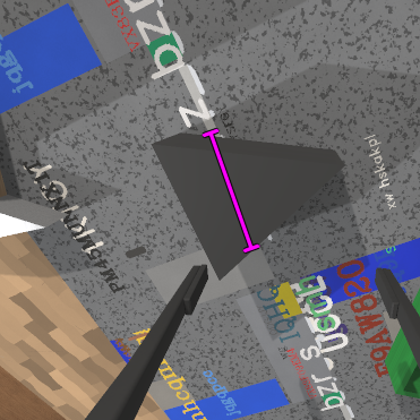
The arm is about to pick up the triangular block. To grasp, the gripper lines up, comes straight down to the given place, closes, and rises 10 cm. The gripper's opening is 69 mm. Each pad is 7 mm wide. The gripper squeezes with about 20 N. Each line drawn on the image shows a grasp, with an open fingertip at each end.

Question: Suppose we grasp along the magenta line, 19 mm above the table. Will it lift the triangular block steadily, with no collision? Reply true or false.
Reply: true
